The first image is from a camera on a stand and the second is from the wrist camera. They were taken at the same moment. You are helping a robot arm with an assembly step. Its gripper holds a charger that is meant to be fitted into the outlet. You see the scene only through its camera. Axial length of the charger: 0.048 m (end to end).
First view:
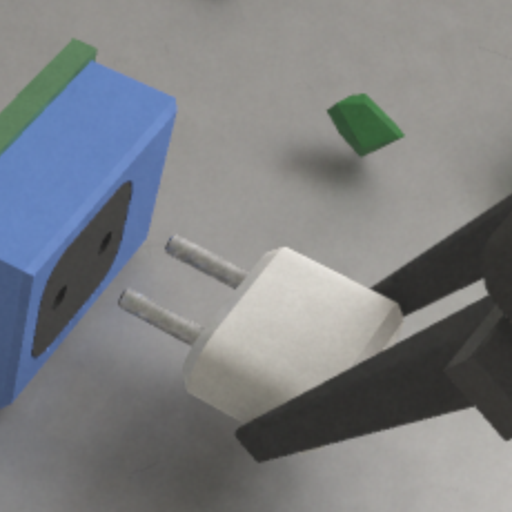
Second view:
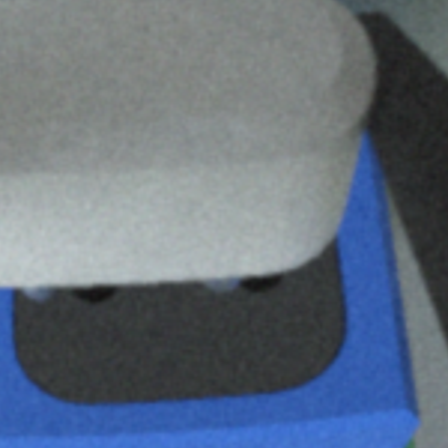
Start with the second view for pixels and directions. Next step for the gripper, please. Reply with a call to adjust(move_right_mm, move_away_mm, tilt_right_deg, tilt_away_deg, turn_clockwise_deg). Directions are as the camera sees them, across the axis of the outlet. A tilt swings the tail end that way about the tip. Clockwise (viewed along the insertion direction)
adjust(4.9, 3.3, -2, 0, 0)
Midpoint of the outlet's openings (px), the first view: x=82, y=270
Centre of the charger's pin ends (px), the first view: x=146, y=269
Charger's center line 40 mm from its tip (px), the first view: x=326, y=364
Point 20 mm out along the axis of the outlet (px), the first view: x=169, y=313
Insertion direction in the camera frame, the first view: [-0.82, -0.43, 0.37]
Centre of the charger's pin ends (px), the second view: x=131, y=279
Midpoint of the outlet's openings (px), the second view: x=176, y=277
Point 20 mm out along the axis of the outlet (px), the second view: x=166, y=215
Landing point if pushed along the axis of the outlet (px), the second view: x=140, y=311
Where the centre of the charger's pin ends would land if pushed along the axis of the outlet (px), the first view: x=95, y=244
